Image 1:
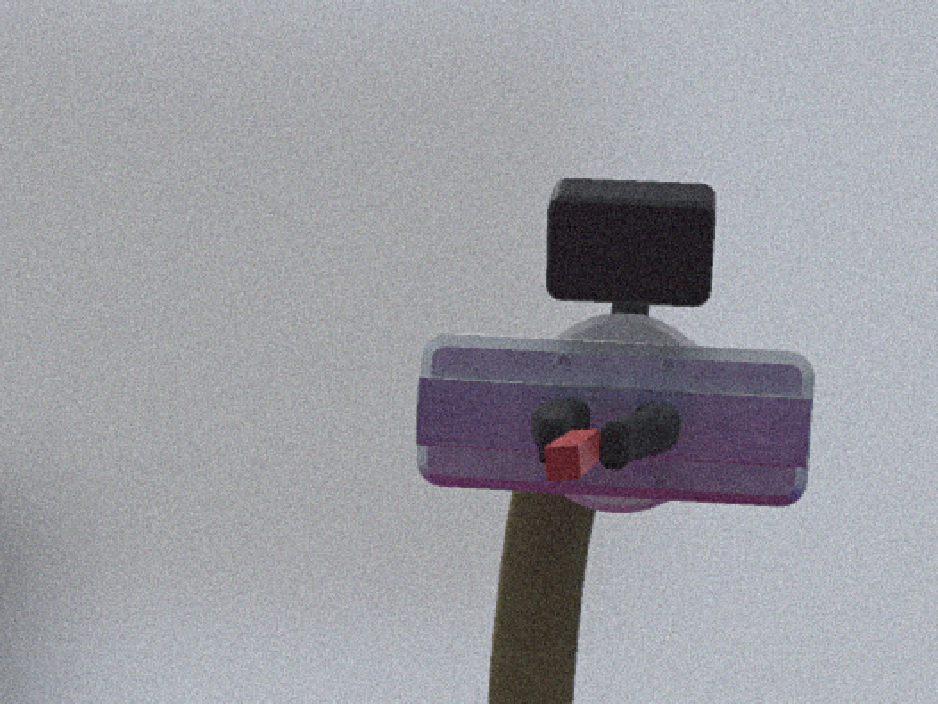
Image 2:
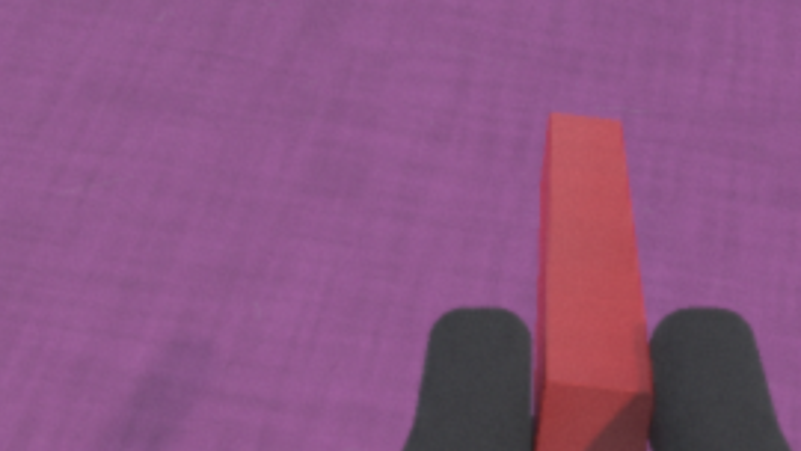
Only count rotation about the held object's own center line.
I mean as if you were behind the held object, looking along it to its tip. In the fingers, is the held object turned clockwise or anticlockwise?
Clockwise

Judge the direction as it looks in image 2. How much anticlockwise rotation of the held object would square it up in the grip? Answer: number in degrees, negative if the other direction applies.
+6.8
